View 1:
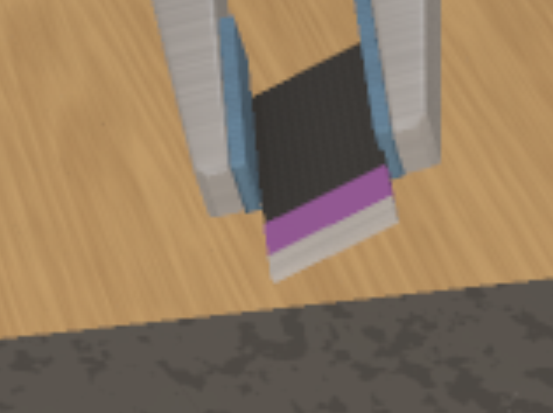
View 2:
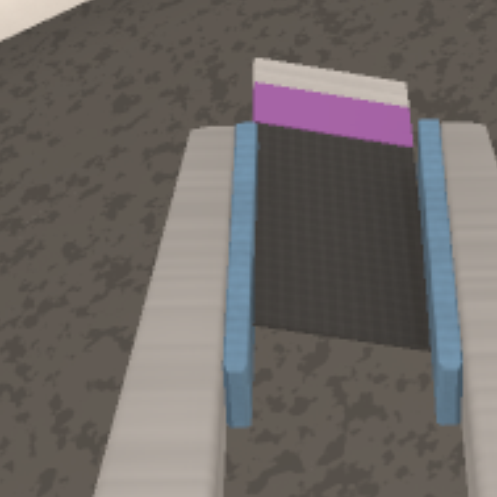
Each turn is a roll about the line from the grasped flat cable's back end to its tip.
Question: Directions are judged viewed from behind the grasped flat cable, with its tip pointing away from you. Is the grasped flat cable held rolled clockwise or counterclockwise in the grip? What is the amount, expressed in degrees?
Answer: 15° clockwise
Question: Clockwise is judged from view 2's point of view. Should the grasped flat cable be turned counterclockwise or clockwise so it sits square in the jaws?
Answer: Counterclockwise
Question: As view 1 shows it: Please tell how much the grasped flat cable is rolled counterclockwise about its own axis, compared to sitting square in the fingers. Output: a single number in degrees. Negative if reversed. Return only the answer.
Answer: +15
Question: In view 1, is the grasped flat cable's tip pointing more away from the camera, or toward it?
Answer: Toward
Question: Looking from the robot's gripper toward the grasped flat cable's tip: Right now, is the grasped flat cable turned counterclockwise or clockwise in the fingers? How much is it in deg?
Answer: 15° clockwise
